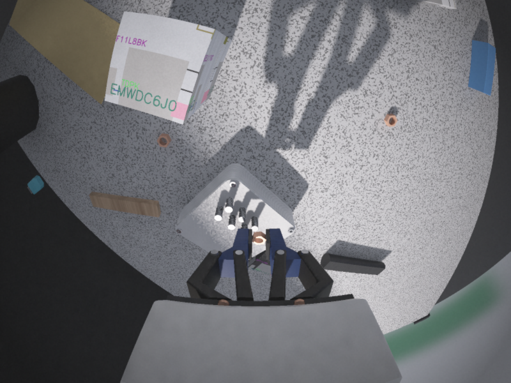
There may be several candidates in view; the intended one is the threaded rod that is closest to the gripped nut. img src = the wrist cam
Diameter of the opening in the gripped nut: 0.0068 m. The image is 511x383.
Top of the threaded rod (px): (254, 228)
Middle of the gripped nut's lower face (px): (259, 235)
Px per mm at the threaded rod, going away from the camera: 0.9
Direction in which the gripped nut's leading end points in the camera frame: [0.07, -0.64, 0.77]
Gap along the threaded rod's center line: 7 mm
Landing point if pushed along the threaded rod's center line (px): (259, 228)
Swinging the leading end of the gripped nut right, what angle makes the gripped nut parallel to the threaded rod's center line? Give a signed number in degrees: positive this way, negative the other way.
-4
